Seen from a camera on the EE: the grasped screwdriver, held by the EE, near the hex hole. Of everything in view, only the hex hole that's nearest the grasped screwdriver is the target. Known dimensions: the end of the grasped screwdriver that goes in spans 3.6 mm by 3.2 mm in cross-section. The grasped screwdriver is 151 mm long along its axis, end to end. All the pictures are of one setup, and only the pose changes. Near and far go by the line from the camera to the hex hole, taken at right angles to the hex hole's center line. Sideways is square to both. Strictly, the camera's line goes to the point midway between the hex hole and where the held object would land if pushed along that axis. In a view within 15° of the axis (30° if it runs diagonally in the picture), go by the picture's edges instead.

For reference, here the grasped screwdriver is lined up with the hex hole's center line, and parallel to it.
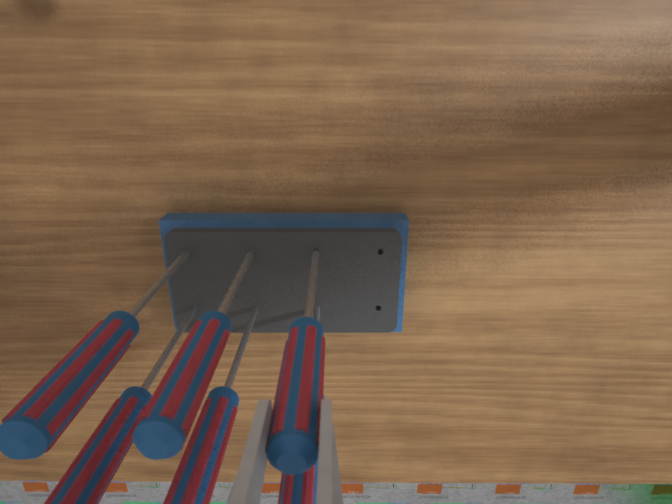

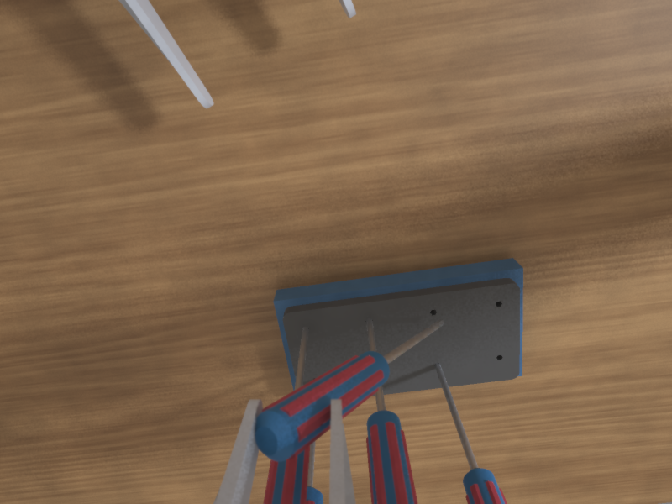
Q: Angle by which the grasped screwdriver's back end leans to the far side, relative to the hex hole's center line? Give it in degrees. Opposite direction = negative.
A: -28
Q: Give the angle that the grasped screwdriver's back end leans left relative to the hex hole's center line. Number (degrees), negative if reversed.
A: 21
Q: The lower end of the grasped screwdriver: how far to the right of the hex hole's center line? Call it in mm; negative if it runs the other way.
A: 2

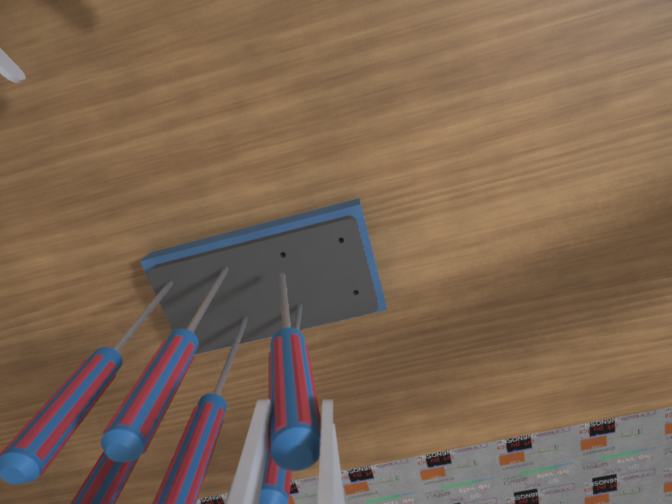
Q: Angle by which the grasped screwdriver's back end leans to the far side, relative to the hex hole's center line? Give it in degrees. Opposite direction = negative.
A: -8
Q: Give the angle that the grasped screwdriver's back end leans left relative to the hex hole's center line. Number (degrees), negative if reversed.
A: -6
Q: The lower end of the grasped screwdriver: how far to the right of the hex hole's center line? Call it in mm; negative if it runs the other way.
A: 3

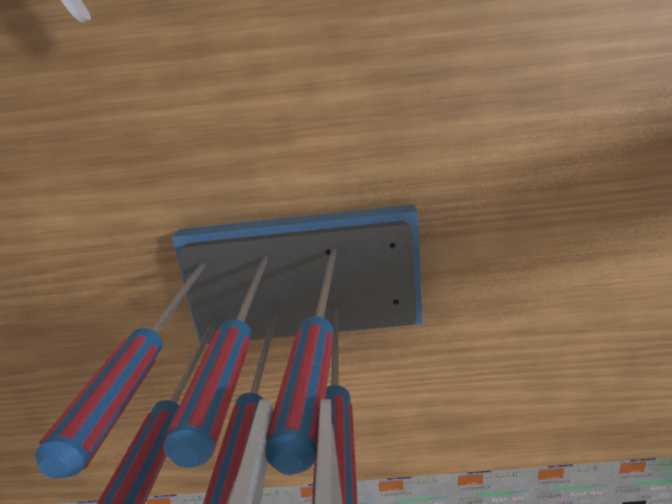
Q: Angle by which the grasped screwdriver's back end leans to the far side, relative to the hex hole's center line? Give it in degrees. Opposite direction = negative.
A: 1
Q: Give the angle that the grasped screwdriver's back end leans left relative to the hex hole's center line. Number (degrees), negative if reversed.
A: 4
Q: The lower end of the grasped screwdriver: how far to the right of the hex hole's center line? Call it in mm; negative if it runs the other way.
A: 3

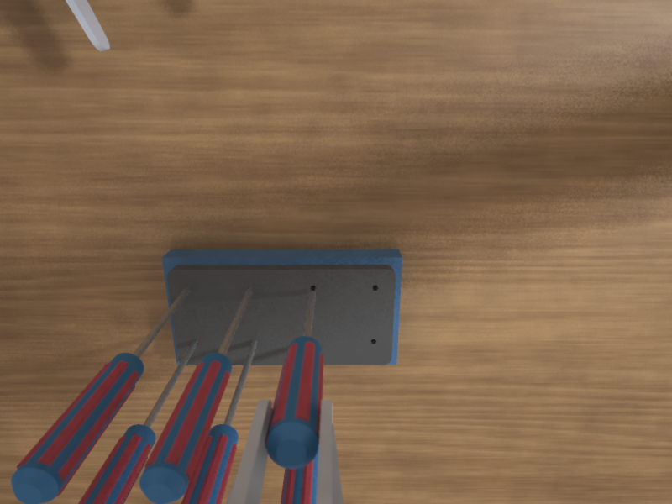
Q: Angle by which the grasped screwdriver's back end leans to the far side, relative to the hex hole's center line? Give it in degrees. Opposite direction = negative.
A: -9
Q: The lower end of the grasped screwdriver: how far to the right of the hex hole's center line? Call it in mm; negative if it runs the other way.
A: 0

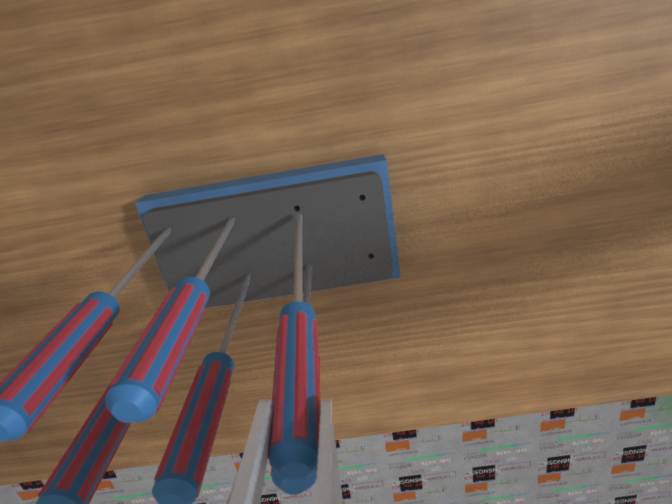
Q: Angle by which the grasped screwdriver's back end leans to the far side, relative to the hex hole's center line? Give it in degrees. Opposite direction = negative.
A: 6
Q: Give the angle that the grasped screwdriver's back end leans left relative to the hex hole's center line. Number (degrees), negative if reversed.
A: -4
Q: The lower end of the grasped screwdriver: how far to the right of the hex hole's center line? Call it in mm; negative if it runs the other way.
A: 2

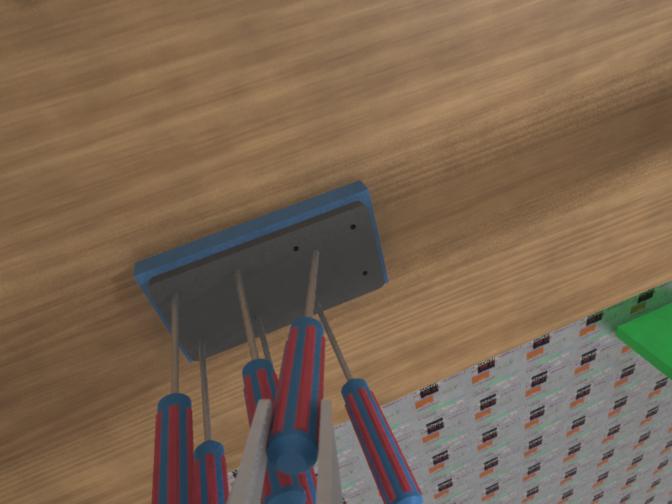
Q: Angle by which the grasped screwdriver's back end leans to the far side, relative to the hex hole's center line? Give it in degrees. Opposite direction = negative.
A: -16
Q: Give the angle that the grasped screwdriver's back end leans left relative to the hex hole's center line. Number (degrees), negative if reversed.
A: 13
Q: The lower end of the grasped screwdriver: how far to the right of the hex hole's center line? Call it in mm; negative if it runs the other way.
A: 10

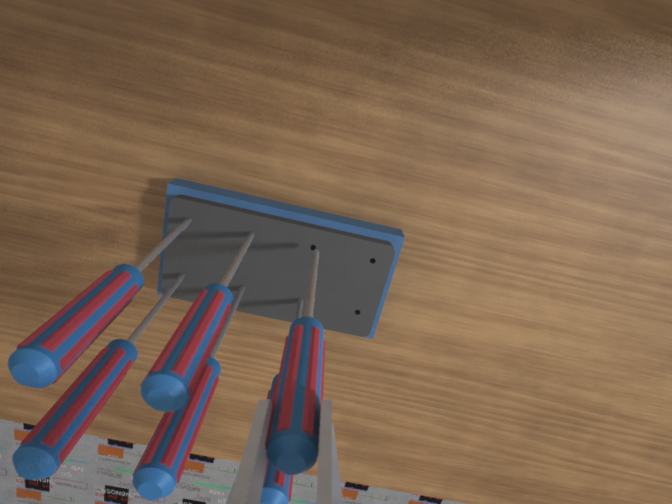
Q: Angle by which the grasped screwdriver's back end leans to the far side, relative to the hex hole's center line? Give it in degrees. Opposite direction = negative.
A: 0
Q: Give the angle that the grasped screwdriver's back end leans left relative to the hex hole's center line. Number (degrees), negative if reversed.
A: 0
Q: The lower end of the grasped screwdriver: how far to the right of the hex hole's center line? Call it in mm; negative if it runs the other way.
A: 2
